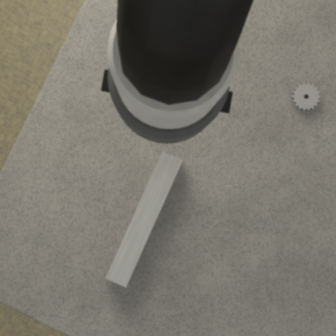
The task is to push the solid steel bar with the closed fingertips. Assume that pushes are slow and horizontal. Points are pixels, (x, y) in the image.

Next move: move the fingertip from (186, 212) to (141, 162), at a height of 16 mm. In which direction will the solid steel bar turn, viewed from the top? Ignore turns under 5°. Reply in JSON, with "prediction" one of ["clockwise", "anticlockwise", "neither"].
{"prediction": "anticlockwise"}
